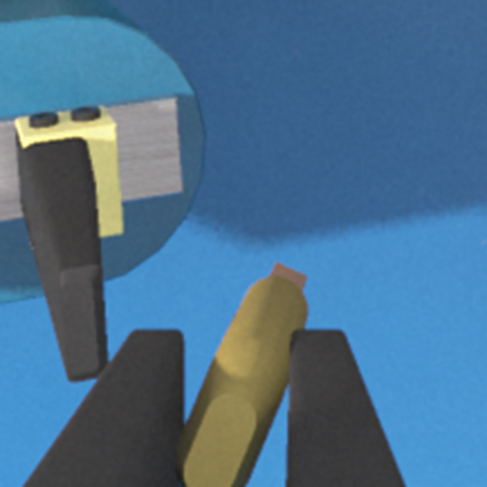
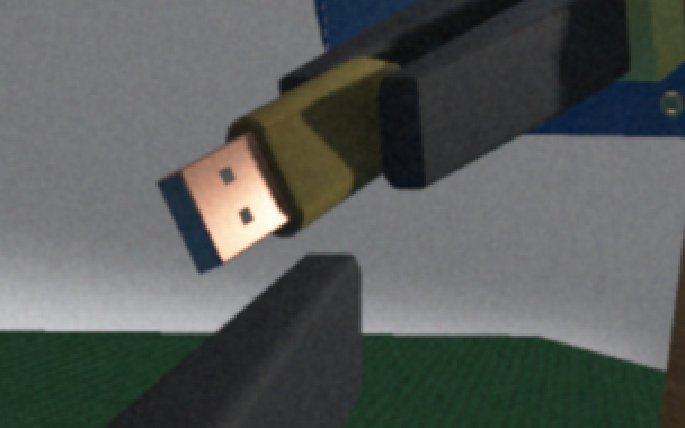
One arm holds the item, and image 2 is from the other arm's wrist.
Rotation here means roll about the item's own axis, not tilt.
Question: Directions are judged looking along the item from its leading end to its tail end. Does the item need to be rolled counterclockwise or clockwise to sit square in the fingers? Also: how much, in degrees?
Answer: Clockwise, 23°
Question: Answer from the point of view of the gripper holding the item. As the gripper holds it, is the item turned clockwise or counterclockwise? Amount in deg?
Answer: Clockwise, 23°
